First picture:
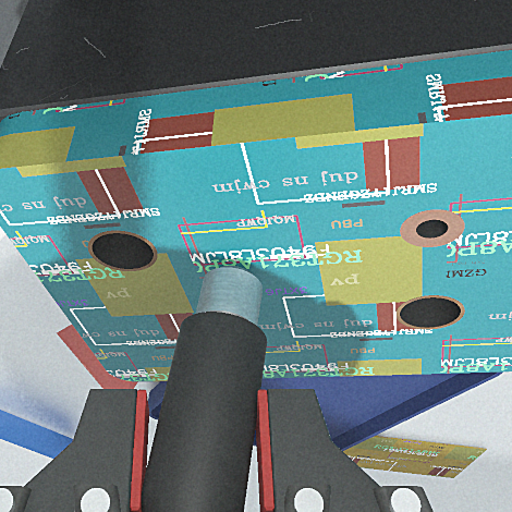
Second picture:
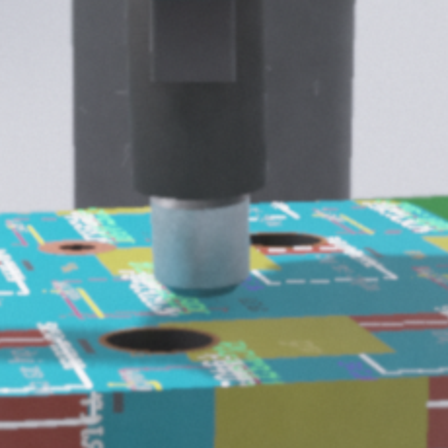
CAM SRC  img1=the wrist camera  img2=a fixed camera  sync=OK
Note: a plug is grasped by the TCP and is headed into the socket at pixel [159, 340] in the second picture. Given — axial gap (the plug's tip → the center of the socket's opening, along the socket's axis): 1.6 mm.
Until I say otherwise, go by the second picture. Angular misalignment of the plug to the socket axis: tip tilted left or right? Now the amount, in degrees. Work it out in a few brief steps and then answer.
Tip at (202, 287)
20 mm back along its center line: (198, 136)
If it were straight, that would be at (203, 133)
The difference has a component of 5.1 px left
At about 7.92 px/mm, that's 5.1 / 7.92 = 0.6 mm
Its tail end leans asin(0.6 / 20) = 2° that way, so its tip points right
So: right, 2°
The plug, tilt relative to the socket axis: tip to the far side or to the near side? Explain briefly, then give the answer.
If it were straight, the plug would be seen about 78° from end-on
It's seen about 72° from end-on
Its tail end leans 78 - 72 = 6° to the near side, so its tip points to the far side
So: far side
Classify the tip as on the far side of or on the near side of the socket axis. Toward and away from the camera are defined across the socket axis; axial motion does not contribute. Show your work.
The second picture: tip at (202, 287), socket at (159, 340)
The first picture: tip at (234, 278), socket at (122, 251)
Let g be the gap along the axis, d the offset away from the second picture's camera, and s the offset to the right in the second picture
s ≈ 5.2 mm
In the second picture it looks 6.8 mm out along the axis: 0.97 g + 0.23 d = 6.8
In the first picture it looks 23.8 mm across the axis (right is positive): 0.98 d + 0.21 s = 23.8
Solving: g = 1.5 mm, d = 23.2 mm
So: far side
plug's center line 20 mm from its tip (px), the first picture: (218, 363)
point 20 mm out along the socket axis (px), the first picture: (106, 338)
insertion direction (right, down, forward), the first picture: [0.08, -0.76, 0.65]
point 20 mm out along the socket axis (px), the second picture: (159, 172)
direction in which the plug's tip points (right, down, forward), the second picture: [0.05, 0.95, 0.32]
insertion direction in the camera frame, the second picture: [0.01, 0.97, 0.22]
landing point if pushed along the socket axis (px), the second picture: (202, 299)
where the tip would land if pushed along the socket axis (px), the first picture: (234, 271)
